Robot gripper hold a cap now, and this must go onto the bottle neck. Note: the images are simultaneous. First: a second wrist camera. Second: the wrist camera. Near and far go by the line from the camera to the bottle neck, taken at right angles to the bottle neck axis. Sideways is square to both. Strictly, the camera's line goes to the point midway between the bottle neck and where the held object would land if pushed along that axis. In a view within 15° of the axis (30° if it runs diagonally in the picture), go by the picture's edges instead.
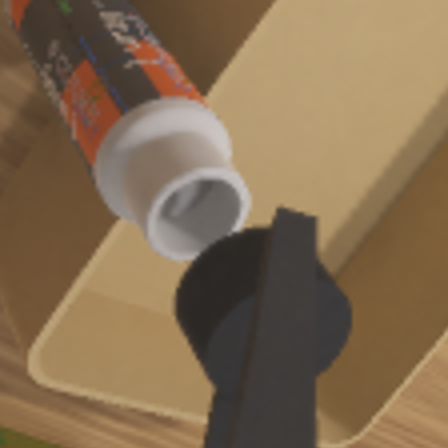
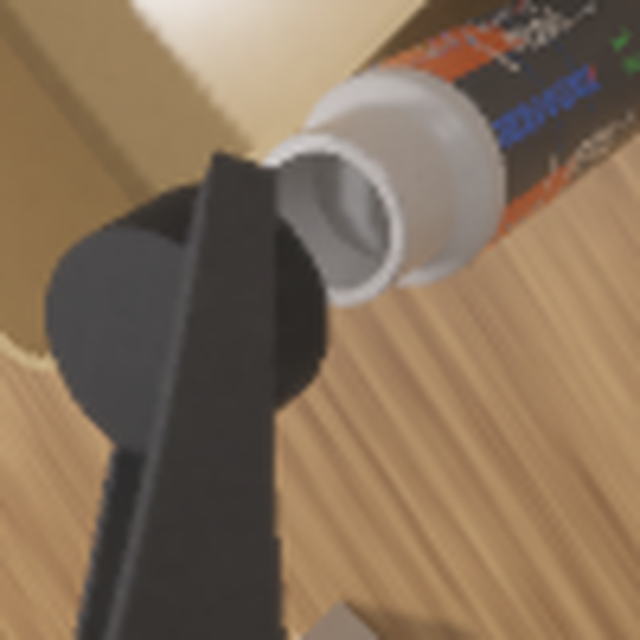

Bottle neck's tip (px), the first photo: (198, 216)
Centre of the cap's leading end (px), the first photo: (245, 287)
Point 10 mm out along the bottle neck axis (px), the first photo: (221, 250)
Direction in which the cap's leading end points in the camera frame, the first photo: [-0.48, -0.52, 0.71]
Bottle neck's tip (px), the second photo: (325, 221)
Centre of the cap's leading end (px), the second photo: (224, 297)
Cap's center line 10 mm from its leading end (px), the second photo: (170, 335)
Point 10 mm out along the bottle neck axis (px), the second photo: (277, 250)
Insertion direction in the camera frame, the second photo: [0.47, -0.23, 0.85]
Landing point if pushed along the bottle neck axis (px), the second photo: (330, 233)
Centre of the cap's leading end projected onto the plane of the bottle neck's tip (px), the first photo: (195, 212)
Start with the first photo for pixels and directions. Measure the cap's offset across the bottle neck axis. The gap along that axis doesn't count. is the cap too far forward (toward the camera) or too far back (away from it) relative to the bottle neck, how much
too far forward, 1 mm
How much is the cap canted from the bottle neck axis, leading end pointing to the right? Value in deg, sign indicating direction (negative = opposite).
1
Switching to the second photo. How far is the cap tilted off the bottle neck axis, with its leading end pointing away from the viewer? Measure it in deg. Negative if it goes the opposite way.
1
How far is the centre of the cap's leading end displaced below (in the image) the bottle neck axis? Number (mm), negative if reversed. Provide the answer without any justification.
1
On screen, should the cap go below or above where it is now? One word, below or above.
above
